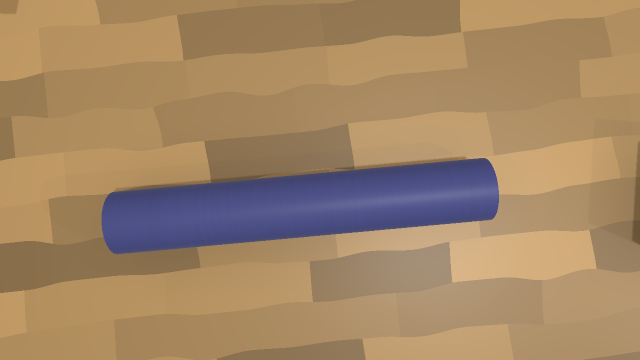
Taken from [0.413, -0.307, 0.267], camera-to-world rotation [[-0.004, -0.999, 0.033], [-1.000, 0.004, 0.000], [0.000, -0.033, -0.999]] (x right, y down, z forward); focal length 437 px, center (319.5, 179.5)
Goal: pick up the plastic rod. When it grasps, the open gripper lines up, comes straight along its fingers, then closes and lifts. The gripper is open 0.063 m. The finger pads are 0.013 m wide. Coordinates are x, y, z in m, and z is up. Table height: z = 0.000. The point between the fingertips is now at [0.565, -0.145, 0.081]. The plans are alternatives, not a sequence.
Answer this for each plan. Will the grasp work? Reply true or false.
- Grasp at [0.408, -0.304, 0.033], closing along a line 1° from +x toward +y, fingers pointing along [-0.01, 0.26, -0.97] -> false
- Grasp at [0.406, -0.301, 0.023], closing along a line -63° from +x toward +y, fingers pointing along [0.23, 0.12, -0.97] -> false
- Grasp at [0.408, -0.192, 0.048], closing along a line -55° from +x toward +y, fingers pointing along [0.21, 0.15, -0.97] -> false
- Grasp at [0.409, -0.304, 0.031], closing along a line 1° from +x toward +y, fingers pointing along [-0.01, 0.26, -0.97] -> false
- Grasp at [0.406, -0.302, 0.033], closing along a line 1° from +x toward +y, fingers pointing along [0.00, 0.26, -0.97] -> false
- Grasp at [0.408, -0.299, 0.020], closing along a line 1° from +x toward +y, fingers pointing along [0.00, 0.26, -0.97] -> true
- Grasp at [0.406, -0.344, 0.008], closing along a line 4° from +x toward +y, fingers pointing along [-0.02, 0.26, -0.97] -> true
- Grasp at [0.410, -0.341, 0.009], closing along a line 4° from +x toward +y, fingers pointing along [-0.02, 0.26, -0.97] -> true
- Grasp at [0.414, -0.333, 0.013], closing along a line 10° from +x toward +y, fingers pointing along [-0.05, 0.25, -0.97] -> true
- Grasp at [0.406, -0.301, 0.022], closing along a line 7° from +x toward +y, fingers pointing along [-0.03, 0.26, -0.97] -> true
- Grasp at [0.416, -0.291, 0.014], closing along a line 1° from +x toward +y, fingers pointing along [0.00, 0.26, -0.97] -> true
